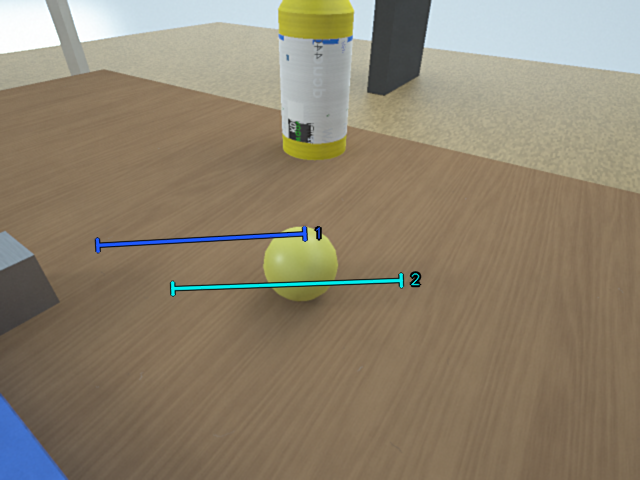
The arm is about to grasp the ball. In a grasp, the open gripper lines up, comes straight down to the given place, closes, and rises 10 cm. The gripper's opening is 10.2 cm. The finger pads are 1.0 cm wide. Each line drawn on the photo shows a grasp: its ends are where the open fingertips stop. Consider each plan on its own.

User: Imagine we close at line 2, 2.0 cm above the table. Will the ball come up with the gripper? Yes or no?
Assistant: No

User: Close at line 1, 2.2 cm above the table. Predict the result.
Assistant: A finger hits the ball on the way in.
